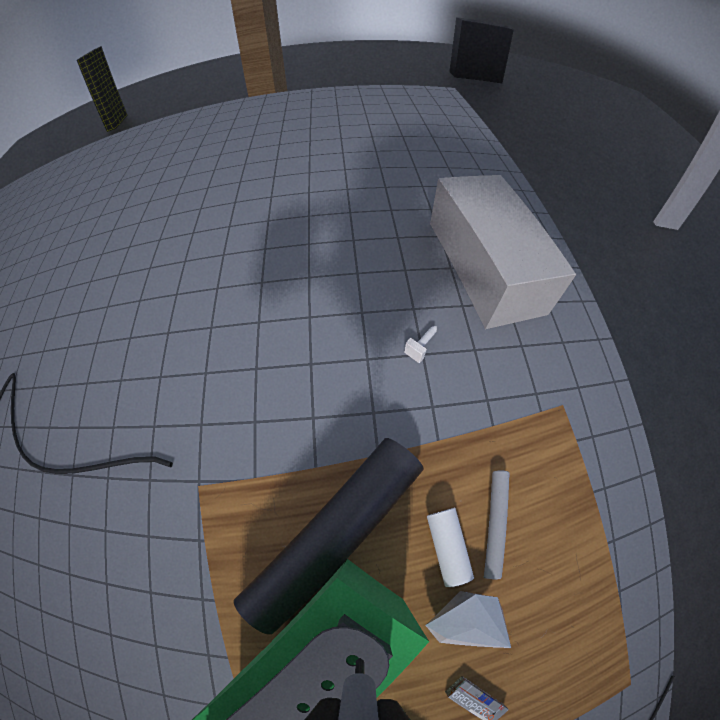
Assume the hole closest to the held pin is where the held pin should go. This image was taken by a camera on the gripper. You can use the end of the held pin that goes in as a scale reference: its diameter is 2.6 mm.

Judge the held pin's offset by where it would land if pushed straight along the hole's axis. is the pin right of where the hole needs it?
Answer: yes
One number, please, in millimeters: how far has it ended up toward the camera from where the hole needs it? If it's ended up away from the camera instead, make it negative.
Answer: +3.7 mm
